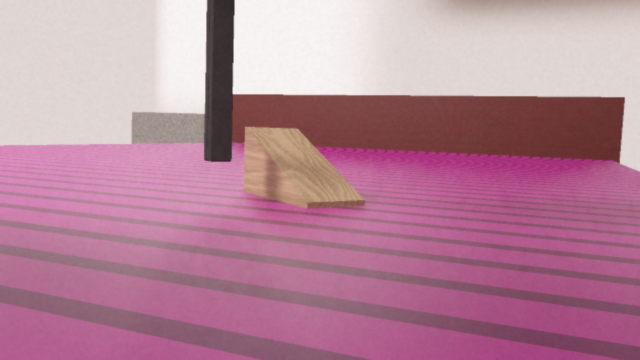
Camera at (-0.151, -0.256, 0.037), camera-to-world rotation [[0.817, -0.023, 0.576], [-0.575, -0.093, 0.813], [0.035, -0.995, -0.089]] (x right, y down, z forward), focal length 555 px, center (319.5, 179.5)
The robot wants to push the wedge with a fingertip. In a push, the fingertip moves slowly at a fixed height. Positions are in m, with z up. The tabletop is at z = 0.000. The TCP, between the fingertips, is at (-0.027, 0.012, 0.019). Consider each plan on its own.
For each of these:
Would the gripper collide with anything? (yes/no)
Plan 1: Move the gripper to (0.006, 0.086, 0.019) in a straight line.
no
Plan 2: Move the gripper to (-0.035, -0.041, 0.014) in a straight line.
no
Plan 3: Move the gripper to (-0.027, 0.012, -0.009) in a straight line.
yes
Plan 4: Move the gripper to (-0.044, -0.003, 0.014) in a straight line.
no
